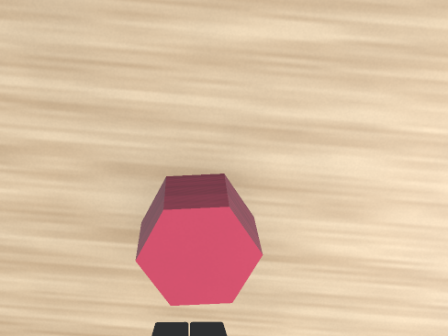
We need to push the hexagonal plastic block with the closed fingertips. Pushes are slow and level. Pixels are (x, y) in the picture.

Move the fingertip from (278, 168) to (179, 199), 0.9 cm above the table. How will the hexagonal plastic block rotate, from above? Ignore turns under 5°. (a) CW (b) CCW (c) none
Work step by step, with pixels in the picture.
In the picture, it goes mostly left.
The center of mass is at (198, 237).
The push's line passes above the center of mass.
Pushing left, above the center of mass, turns it counterclockwise.
Answer: b
